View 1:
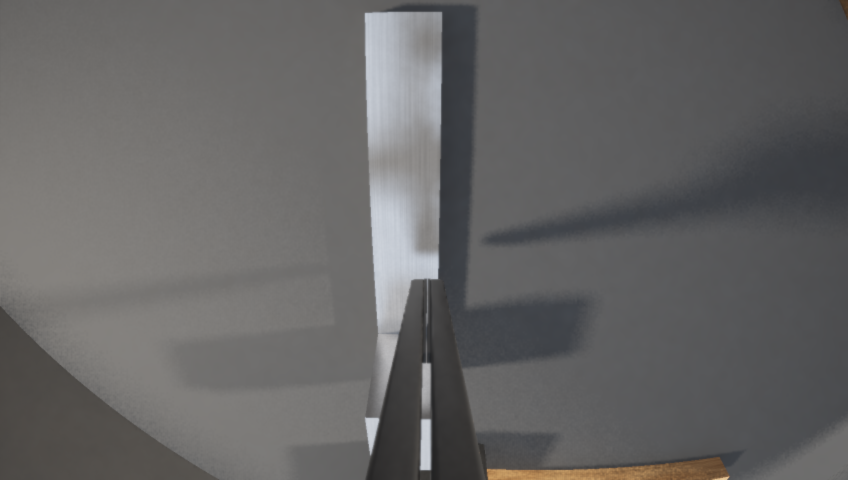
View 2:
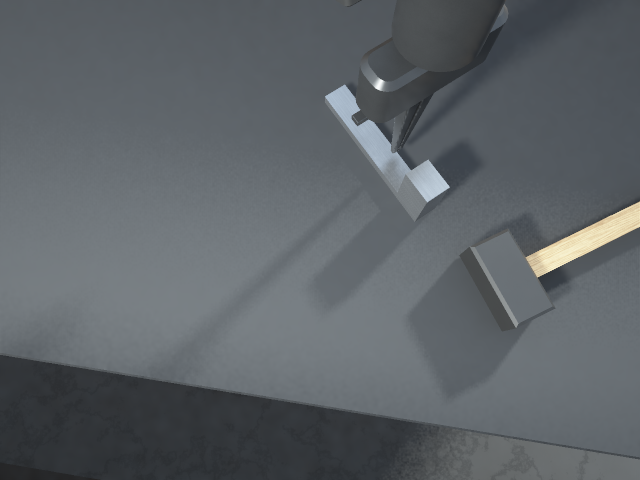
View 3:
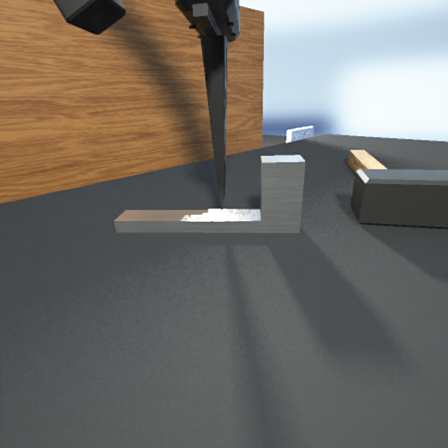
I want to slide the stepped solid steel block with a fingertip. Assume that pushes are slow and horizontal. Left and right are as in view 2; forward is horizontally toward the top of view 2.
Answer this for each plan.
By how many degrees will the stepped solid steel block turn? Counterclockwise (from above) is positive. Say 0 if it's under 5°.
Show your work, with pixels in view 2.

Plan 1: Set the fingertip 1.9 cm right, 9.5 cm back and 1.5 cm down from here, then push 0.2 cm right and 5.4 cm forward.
Center of mass: (397, 168)
Path: (416, 243) to (415, 192)
Looking along the push, its line passes 1.9 cm right of the center of mass.
Pushing on the right turns it counterclockwise.
Answer: 11
